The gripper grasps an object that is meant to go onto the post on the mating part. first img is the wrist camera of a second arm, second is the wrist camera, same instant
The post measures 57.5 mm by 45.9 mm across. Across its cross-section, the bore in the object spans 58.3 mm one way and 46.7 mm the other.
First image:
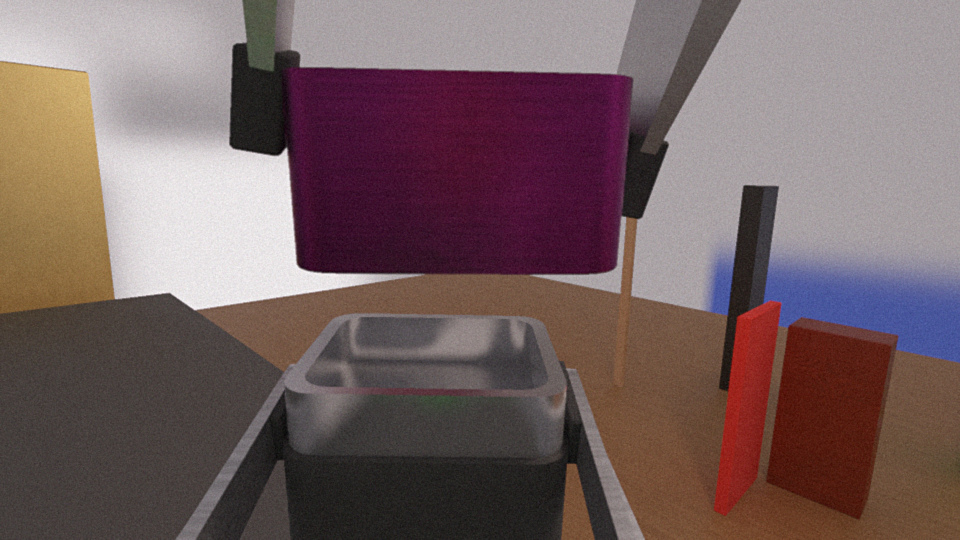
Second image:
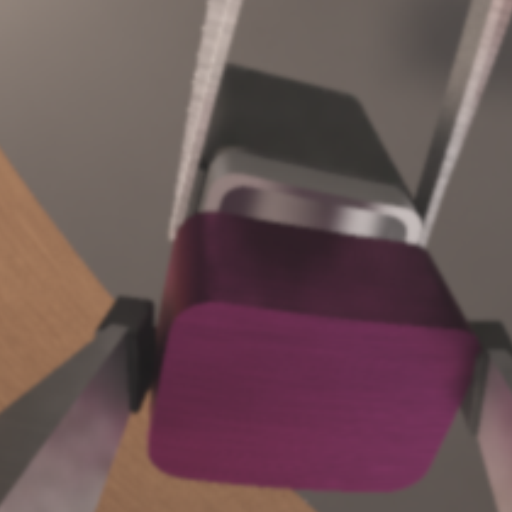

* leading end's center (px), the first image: (458, 246)
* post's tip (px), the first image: (433, 347)
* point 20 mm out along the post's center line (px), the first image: (433, 265)
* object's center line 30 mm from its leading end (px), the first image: (459, 104)
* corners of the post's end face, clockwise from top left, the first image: (337, 312), (541, 316), (572, 397), (273, 393)
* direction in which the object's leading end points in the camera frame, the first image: [-0.01, 0.97, 0.25]
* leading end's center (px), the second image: (291, 314)
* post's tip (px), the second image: (301, 266)
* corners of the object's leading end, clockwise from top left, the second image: (181, 202), (443, 245), (383, 398), (148, 371)
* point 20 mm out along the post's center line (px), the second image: (311, 310)
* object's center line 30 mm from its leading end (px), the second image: (310, 401)
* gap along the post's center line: 24.8 mm
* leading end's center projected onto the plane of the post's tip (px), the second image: (281, 259)
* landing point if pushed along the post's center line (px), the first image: (457, 349)

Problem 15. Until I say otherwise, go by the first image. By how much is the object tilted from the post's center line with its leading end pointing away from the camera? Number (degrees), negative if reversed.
0

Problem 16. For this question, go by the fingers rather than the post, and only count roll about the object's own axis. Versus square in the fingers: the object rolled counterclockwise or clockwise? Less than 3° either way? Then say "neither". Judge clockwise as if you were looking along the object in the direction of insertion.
clockwise

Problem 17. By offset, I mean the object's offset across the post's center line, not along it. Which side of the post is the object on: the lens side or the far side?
the lens side

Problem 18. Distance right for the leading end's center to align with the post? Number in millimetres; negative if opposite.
-5.7

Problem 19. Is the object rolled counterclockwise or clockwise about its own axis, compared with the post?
counterclockwise

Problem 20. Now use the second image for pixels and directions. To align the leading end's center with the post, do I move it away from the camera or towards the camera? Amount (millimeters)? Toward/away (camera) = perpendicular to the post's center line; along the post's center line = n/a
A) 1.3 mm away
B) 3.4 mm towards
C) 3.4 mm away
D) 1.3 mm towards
C

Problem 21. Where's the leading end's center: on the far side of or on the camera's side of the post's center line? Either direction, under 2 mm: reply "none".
camera's side
